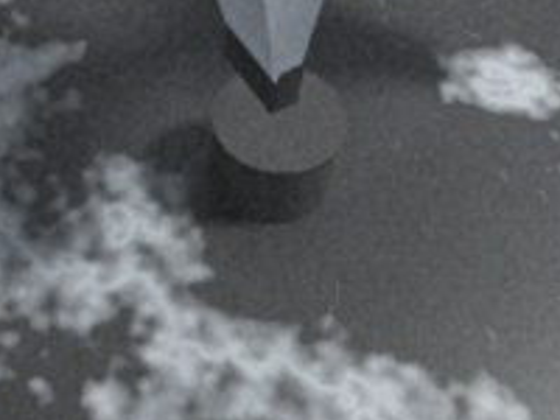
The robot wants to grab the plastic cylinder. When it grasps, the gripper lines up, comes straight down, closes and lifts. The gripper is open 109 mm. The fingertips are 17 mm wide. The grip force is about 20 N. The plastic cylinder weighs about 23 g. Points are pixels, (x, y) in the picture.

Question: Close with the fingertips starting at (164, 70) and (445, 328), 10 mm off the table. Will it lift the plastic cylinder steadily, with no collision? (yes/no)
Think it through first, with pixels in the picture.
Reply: Way in: clear.
The fingers overlap it by 15 mm from their tips.
Width at the pads: 35 mm
Once gripped, the pads press on it head-on.
Weight: about 23 g
Center of mass: (274, 145), 5 mm horizontally from the middle of where it's gripped
The pads can hold that.
Answer: yes
